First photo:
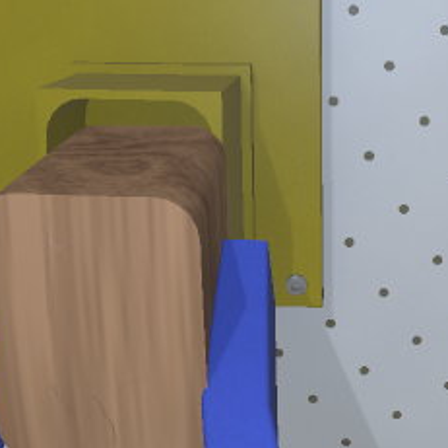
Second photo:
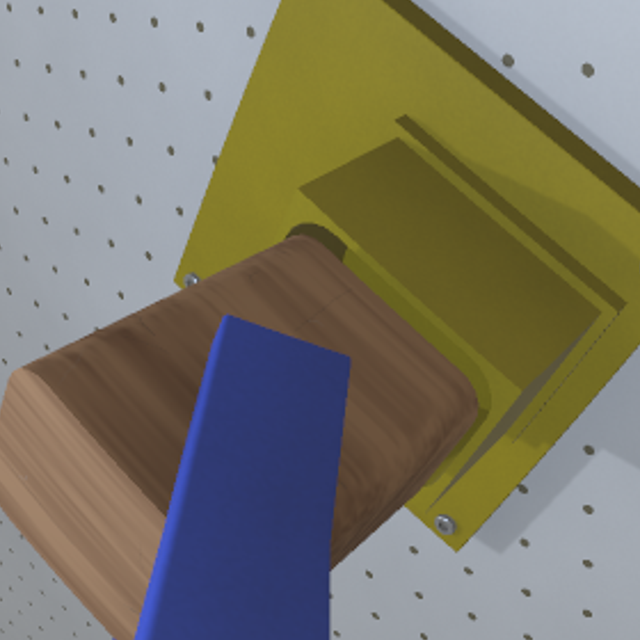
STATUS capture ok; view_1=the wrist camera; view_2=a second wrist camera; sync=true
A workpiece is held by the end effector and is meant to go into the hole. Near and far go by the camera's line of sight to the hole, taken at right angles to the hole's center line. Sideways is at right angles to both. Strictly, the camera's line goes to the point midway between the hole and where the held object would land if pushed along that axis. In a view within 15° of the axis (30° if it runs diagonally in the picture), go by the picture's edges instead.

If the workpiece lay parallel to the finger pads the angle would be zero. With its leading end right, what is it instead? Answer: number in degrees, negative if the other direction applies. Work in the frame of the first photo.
-5

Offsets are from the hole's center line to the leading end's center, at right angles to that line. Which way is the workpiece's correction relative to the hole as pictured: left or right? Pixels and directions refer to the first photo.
Left

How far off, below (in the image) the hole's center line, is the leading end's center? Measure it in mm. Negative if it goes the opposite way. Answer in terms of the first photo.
1.5

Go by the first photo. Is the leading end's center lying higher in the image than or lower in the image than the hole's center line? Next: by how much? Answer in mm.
lower, 1.5 mm

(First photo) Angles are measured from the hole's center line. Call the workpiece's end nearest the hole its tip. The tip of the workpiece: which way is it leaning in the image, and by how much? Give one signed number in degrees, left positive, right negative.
5°

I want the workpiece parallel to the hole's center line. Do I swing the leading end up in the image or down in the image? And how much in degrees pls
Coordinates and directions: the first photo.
0°
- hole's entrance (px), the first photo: [130, 209]
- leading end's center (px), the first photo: [147, 229]
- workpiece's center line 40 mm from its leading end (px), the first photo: [104, 315]
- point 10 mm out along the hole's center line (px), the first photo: [116, 224]
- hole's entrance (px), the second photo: [362, 360]
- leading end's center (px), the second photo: [349, 371]
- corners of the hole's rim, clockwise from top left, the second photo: [301, 203], [508, 390], [420, 502], [242, 333]
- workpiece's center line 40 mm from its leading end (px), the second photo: [150, 506]
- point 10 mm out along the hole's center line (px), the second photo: [320, 391]
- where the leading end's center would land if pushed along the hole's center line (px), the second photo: [381, 347]
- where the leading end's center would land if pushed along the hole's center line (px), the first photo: [157, 218]

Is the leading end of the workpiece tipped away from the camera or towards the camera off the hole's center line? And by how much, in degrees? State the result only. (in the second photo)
away, 5°

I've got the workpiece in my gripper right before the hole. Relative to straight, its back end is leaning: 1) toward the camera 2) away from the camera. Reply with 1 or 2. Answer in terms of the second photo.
1
